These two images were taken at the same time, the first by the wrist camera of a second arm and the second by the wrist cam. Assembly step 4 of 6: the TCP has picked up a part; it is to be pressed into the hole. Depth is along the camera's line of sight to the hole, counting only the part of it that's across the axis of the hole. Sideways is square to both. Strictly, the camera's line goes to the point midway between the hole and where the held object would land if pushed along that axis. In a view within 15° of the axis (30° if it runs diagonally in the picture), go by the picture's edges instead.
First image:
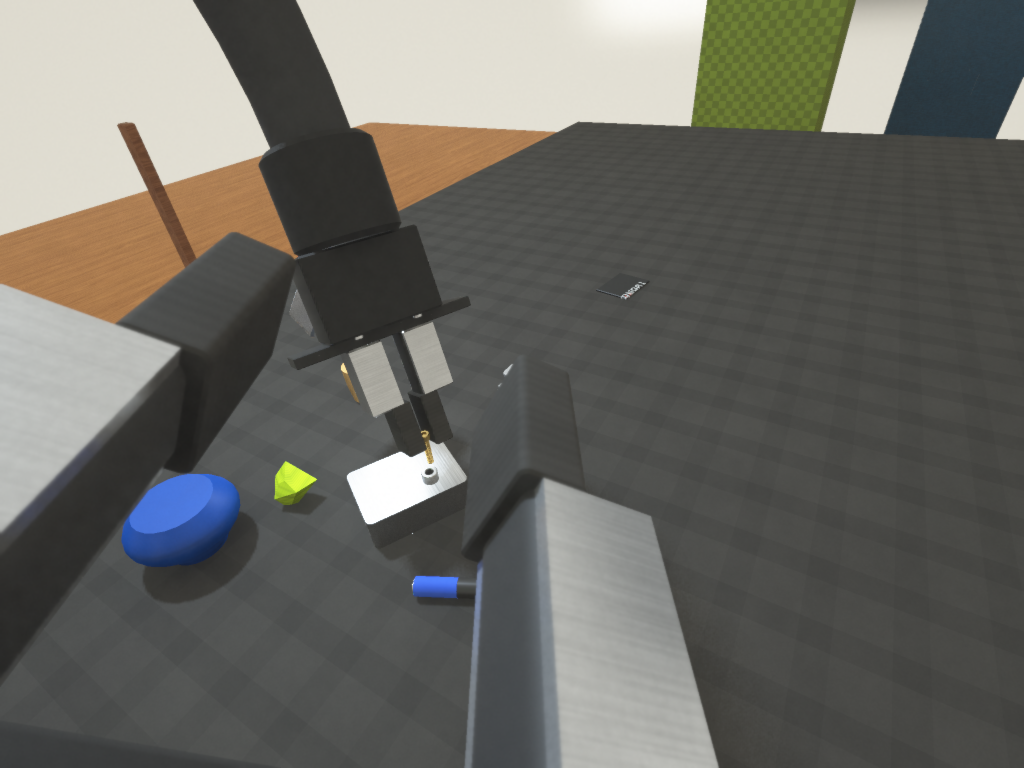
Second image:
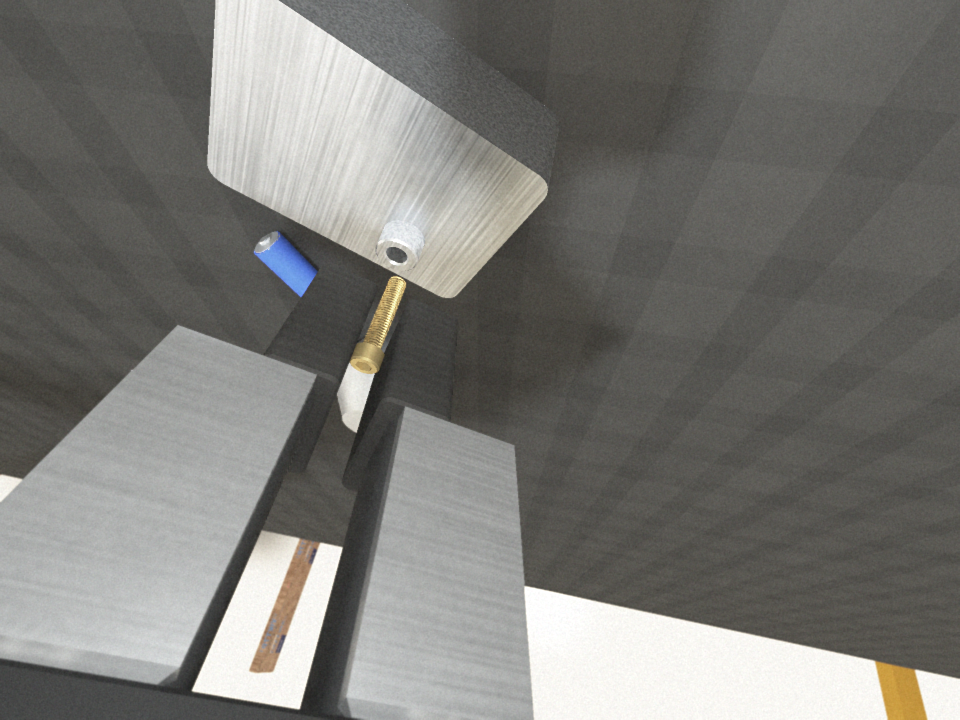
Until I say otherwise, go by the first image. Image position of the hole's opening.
x=429, y=471
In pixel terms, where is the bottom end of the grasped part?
x=430, y=461
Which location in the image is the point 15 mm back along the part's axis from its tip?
x=426, y=443
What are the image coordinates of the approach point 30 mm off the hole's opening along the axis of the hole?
x=420, y=435
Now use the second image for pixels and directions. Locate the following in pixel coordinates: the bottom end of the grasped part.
x=398, y=282
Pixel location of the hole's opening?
x=396, y=256
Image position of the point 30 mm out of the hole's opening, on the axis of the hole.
x=352, y=363
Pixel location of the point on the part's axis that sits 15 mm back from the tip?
x=376, y=334
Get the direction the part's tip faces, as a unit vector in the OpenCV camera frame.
[0.20, -0.82, 0.54]
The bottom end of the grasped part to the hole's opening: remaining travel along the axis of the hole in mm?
6.8 mm
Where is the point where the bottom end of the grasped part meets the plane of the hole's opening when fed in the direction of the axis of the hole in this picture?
x=406, y=260
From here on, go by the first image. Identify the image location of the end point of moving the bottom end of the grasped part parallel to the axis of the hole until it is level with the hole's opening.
x=432, y=469
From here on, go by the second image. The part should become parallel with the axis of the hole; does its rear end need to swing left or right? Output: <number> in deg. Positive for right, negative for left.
1
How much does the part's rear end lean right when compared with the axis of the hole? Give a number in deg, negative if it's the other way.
-1
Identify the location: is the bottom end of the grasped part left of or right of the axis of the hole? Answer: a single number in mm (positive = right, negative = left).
2.5
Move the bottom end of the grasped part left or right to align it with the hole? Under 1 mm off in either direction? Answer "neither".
Left
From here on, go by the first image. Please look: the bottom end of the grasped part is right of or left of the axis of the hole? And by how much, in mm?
2.3 mm right
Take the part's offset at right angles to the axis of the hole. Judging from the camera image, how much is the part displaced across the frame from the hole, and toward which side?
2.3 mm toward the right
